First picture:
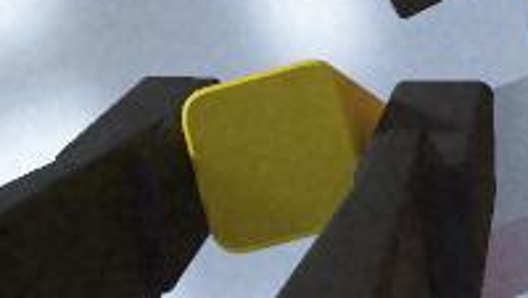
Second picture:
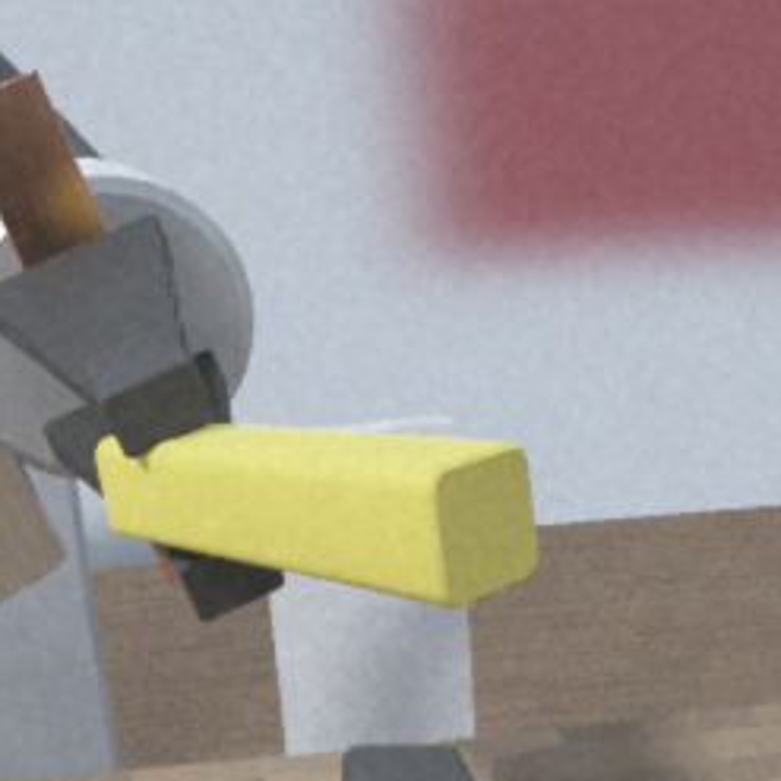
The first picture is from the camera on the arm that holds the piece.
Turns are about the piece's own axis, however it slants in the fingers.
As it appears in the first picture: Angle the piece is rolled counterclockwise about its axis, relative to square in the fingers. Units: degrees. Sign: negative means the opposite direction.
+17
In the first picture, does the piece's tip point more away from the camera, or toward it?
away
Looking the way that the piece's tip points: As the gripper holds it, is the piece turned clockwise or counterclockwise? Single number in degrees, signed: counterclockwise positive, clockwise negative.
+17
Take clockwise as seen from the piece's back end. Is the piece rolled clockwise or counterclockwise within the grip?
counterclockwise
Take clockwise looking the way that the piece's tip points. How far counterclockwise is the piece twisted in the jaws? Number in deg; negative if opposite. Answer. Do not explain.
+17
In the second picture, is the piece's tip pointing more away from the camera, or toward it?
toward
